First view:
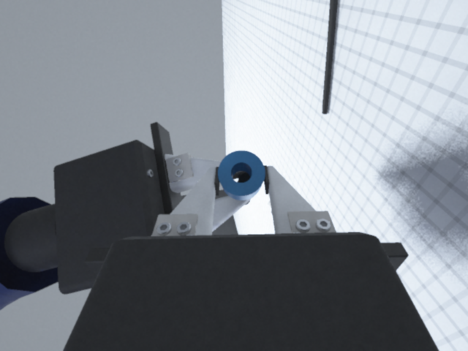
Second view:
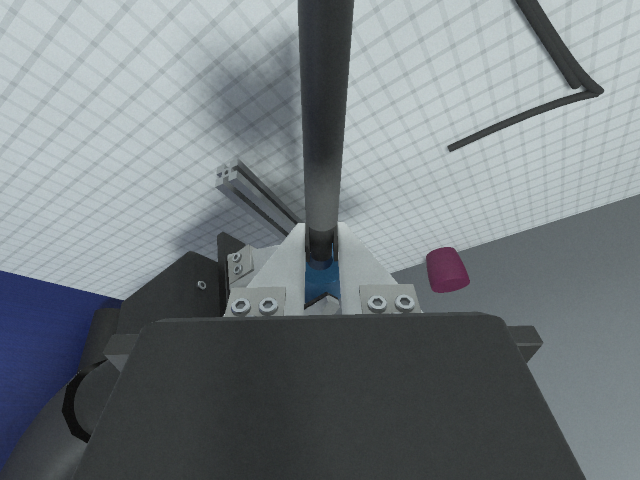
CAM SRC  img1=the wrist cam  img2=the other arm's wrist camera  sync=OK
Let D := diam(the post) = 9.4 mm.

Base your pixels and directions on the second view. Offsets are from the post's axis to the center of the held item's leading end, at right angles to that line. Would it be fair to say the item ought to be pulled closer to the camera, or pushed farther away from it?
pushed
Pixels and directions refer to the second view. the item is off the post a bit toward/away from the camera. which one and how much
toward, 3 mm
